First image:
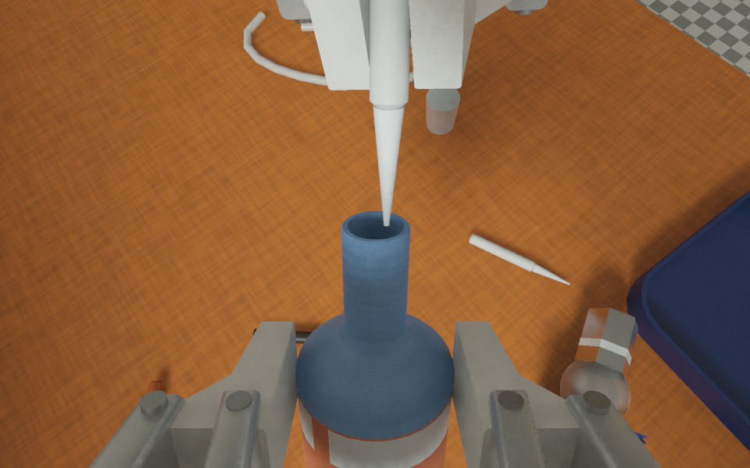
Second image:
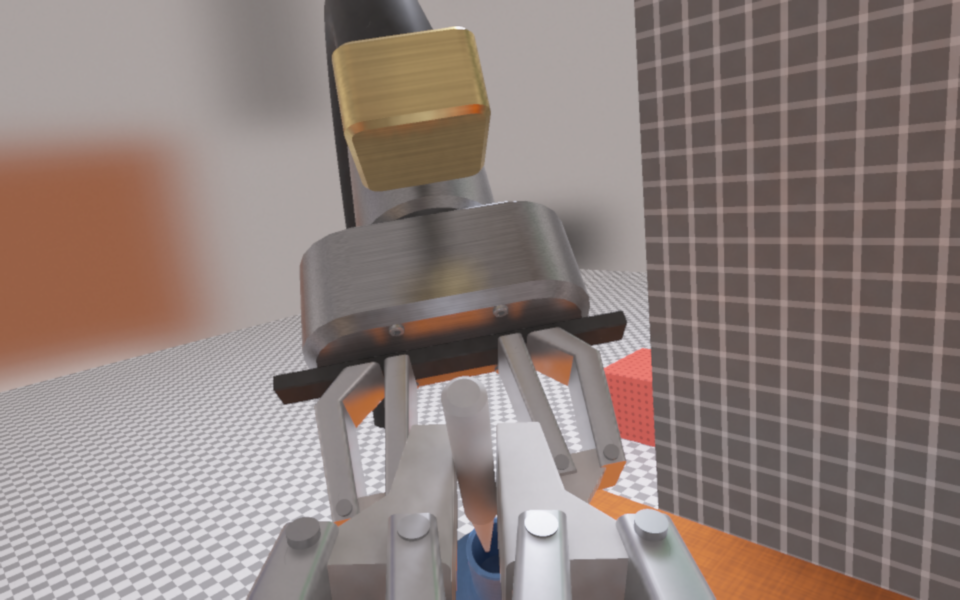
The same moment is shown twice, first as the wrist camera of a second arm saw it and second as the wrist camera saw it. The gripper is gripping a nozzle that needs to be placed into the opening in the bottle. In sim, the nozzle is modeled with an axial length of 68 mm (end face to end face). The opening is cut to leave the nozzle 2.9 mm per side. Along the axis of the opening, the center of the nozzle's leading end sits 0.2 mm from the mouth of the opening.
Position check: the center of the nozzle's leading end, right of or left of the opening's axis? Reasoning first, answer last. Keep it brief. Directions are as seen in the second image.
Tip at [487, 549], opening at [496, 547]
Gap along the axis ≈ 0.2 mm
Pushed straight in, it lands at [487, 549]
Its miss has a component of 9.4 px left
Scale that way ≈ 4.34 px/mm
Offset = 9.4 / 4.34 = 2.2 mm
Answer: Left
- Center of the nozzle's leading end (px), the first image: [386, 224]
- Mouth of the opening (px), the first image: [375, 225]
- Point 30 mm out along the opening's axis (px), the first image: [376, 71]
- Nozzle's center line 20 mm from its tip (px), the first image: [388, 127]
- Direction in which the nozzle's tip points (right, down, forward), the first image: [0.00, 0.87, 0.49]
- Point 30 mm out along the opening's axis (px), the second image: [490, 496]
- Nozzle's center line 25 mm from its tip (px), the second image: [480, 507]
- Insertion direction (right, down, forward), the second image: [0.06, 0.64, 0.77]
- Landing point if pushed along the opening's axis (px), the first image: [386, 225]
